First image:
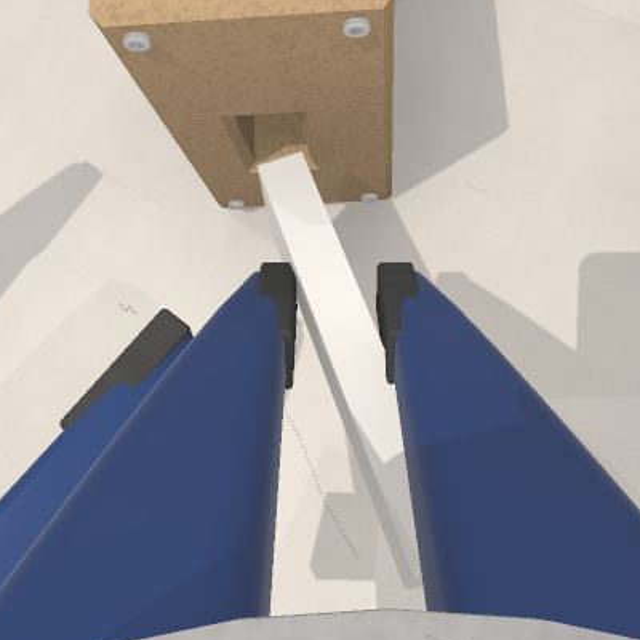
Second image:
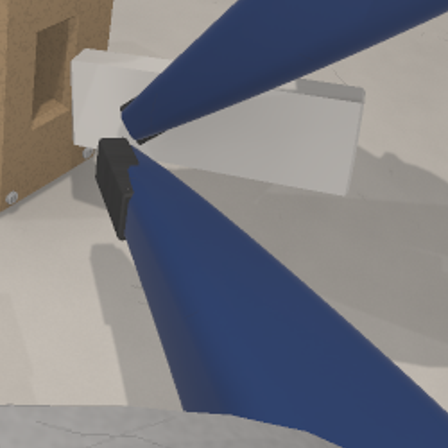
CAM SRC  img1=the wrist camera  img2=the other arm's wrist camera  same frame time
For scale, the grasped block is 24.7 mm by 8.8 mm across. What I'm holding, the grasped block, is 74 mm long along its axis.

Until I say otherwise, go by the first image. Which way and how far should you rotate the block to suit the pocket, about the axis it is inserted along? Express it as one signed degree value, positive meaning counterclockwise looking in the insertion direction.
+5°
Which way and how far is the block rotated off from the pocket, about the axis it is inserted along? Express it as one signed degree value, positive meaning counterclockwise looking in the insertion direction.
-5°
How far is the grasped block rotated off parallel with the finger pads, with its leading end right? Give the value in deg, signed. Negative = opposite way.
-20
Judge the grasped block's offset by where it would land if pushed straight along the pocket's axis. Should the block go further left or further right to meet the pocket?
left
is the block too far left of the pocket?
no
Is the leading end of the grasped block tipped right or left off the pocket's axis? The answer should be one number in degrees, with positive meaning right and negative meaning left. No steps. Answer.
-18
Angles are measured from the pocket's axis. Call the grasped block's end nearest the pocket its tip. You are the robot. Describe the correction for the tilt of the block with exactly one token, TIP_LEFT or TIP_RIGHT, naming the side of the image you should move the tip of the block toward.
TIP_RIGHT
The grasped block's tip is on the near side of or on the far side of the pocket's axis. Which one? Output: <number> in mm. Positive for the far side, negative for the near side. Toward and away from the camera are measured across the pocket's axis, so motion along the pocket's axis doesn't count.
4
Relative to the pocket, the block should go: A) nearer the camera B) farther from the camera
A
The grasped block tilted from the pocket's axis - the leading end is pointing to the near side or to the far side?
far side
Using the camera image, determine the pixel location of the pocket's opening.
(274, 145)
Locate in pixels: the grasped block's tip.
(283, 188)
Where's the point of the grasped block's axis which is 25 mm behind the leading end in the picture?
(326, 297)
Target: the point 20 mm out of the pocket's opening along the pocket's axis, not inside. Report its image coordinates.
(275, 243)
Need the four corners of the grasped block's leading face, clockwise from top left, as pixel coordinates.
(260, 163), (296, 151), (303, 209), (271, 220)
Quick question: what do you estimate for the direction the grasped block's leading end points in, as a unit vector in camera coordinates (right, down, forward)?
[-0.34, -0.81, 0.48]
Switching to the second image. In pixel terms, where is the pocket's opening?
(54, 73)
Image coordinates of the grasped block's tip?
(77, 96)
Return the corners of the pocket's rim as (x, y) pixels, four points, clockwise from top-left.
(41, 36), (74, 21), (66, 106), (35, 123)
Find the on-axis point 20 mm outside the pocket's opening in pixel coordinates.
(109, 107)
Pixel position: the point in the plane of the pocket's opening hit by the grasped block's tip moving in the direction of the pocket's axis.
(56, 83)
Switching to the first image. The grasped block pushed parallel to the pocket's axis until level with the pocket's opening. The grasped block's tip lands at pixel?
(282, 151)
